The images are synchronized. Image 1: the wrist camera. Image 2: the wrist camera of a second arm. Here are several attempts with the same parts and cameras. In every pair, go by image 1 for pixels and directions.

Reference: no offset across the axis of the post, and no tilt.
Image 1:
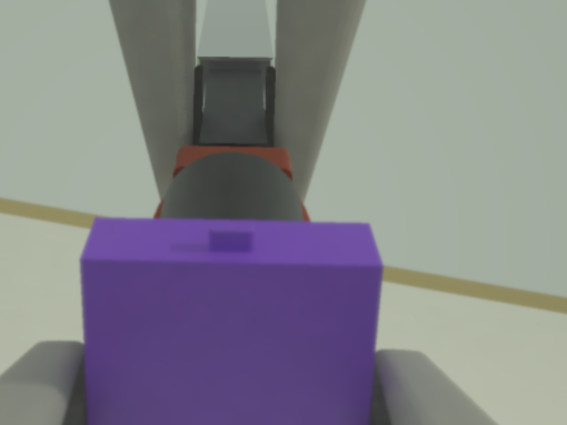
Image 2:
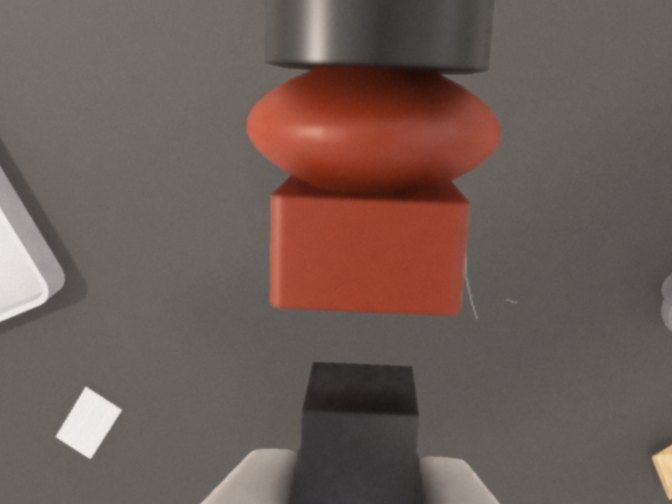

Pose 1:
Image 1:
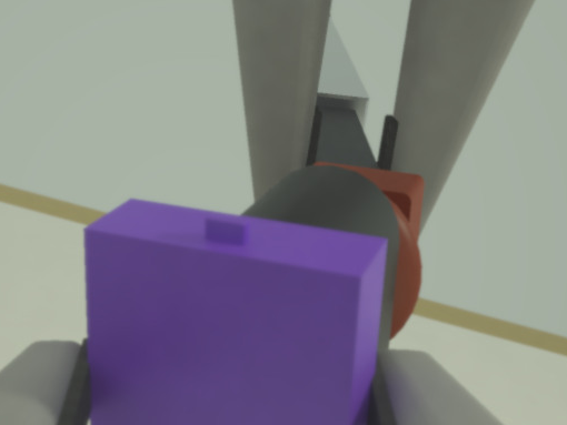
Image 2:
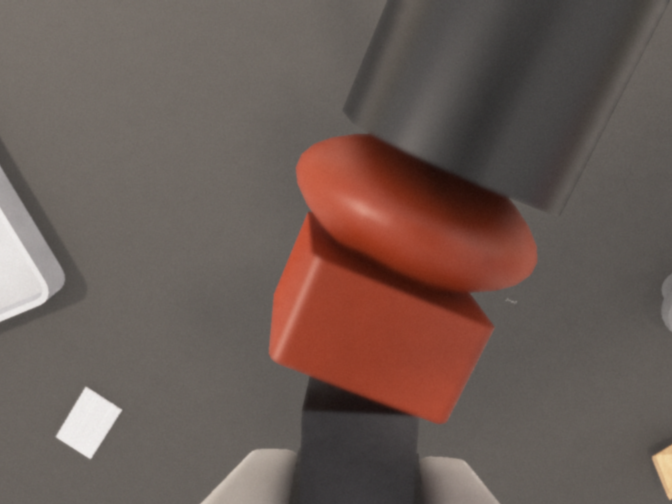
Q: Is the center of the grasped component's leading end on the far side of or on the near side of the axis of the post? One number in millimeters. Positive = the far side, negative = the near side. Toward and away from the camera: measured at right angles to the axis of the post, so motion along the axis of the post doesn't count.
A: -2.5
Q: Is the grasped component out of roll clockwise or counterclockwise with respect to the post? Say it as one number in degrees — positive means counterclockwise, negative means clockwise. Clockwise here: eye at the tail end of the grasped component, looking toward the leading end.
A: 6
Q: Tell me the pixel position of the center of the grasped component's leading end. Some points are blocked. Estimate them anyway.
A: [362, 233]
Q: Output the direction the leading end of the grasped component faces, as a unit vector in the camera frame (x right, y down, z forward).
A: [0.40, -0.33, 0.85]

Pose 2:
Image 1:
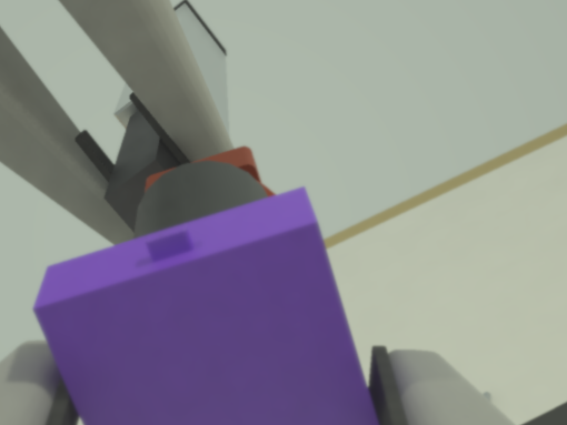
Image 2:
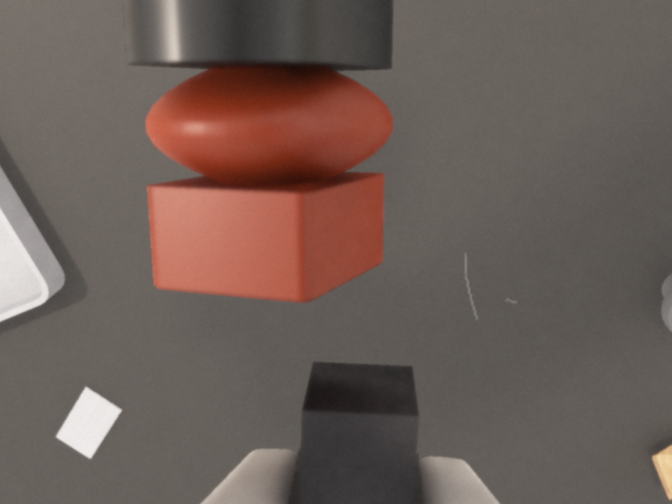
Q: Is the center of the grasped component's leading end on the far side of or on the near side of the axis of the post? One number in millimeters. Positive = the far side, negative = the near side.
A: -3.3
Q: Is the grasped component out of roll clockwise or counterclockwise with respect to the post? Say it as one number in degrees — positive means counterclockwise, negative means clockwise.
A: -20
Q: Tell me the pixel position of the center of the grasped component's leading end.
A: [217, 221]
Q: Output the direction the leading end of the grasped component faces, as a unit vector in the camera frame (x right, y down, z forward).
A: [-0.01, -0.37, 0.93]

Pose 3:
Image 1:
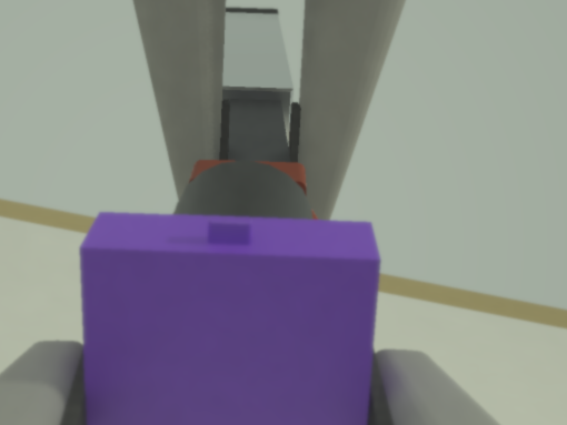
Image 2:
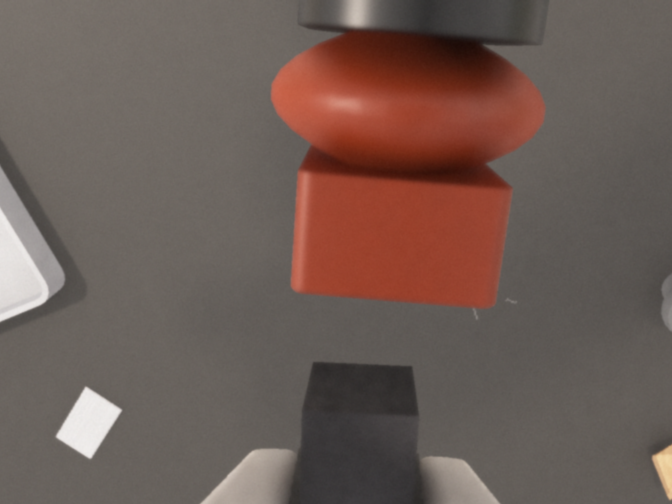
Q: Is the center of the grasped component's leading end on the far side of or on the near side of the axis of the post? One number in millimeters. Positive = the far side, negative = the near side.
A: -4.5
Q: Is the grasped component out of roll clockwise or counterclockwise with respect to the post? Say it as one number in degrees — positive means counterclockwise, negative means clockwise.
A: 1
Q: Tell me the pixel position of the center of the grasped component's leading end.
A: [247, 225]
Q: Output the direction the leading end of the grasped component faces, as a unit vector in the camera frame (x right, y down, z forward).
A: [0.09, -0.36, 0.93]

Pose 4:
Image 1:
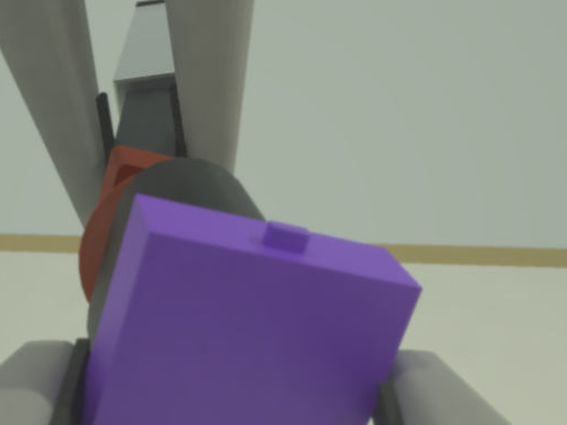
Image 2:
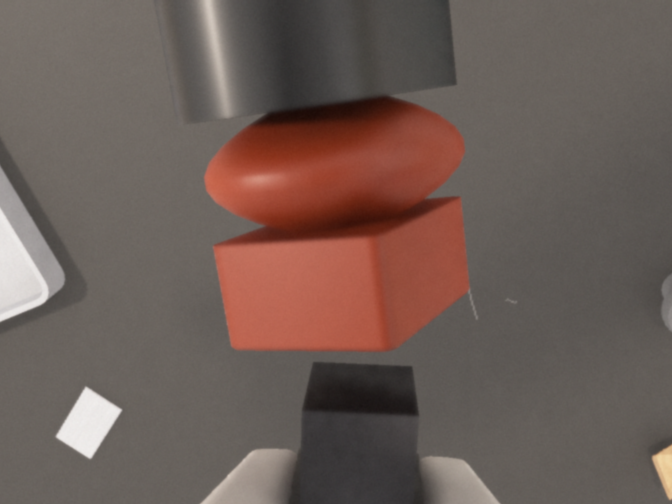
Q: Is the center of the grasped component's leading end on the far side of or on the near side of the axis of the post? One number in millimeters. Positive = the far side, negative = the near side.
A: -1.8
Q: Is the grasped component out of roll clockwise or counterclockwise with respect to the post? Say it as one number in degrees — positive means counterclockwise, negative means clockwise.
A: -24
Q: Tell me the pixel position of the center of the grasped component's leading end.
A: [148, 218]
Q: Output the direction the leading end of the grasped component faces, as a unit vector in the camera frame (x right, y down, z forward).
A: [-0.17, -0.38, 0.91]
